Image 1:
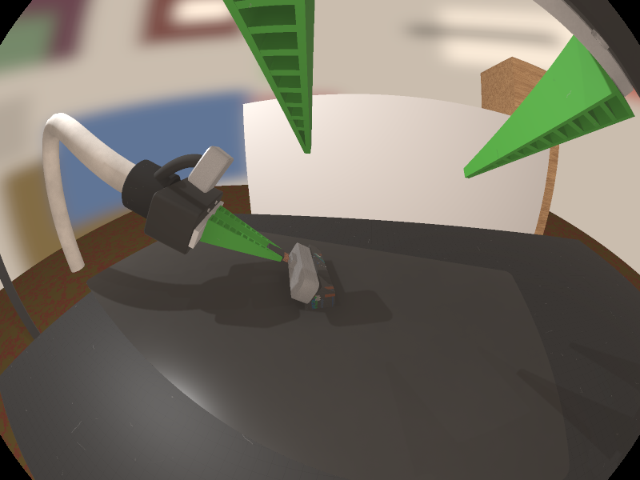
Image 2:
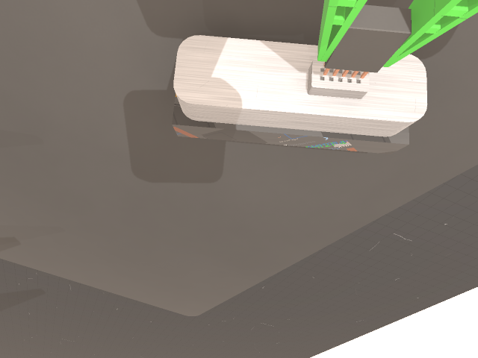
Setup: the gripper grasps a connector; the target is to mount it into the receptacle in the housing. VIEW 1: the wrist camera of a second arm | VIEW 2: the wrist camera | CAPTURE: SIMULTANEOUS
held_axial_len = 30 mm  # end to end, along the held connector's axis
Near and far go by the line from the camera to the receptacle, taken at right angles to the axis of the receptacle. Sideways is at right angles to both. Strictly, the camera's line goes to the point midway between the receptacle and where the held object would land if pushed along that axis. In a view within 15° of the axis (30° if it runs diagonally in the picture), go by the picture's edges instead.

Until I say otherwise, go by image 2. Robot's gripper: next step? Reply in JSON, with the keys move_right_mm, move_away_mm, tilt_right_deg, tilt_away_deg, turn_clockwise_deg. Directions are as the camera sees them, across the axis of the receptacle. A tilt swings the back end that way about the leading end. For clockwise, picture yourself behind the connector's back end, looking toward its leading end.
{"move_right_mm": 0.0, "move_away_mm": 0.0, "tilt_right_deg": 0, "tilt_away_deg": 0, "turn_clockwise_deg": 0}
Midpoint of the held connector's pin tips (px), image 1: [288, 258]
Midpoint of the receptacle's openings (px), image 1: [290, 259]
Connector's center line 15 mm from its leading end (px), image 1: [277, 253]
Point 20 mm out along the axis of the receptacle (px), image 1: [276, 252]
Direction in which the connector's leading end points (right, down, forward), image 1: [0.84, 0.42, 0.34]
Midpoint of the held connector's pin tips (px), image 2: [343, 71]
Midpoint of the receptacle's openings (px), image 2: [340, 75]
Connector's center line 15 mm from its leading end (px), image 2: [359, 48]
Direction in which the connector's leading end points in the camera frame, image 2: [-0.03, 0.18, 0.98]
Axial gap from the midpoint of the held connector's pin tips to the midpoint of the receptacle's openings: 3.2 mm
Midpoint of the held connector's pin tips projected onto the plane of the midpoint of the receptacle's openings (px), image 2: [340, 75]
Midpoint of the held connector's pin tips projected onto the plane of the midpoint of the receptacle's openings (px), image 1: [290, 259]
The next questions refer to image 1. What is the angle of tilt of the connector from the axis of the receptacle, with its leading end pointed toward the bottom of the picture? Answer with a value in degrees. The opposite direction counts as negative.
0
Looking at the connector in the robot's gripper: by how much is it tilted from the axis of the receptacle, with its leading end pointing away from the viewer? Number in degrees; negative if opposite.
0
